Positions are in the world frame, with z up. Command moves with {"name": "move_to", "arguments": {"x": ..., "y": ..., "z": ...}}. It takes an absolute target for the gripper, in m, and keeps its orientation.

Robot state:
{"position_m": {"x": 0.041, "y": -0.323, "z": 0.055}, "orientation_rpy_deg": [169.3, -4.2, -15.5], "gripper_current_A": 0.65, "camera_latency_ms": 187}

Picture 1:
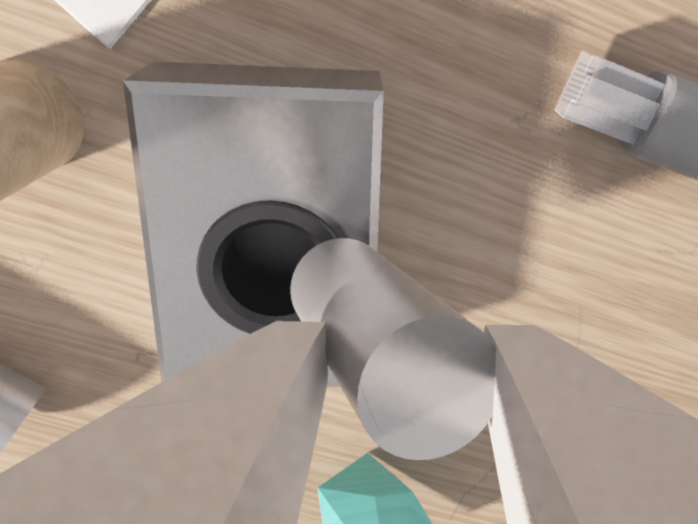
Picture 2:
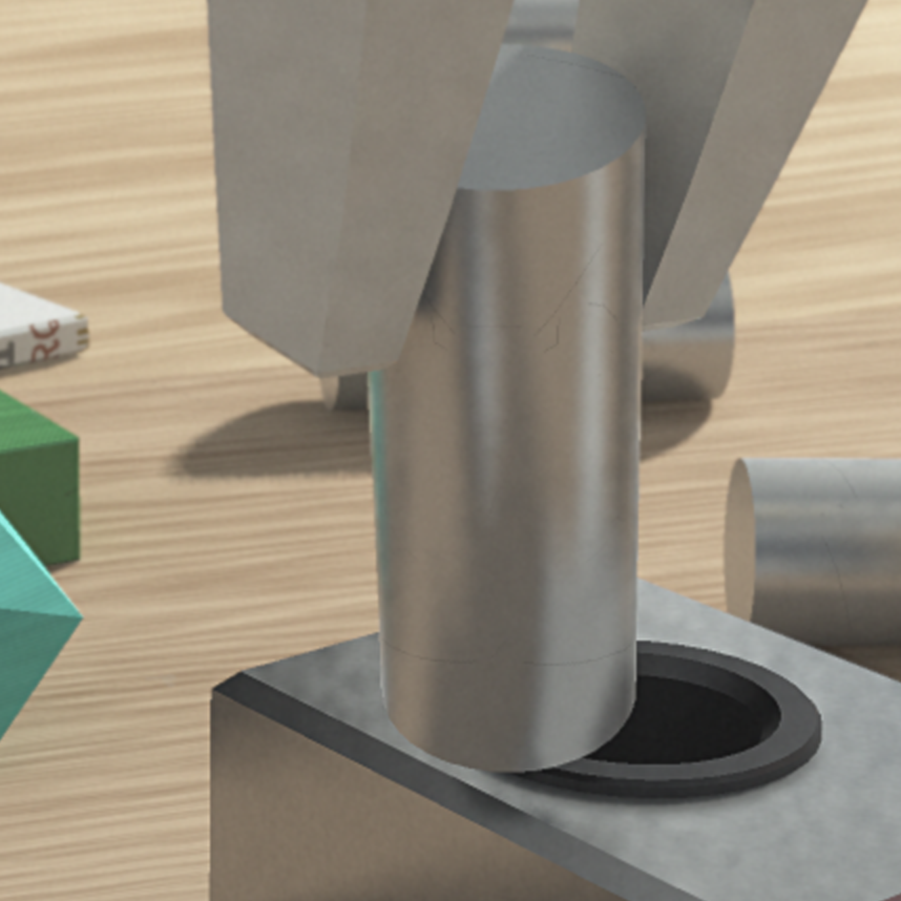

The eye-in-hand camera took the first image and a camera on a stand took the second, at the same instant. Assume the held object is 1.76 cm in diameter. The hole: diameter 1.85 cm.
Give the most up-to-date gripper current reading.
0.65 A
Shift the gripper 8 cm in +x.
{"name": "move_to", "arguments": {"x": 0.121, "y": -0.323, "z": 0.055}}
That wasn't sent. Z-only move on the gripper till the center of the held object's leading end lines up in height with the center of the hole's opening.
{"name": "move_to", "arguments": {"x": 0.041, "y": -0.323, "z": 0.051}}
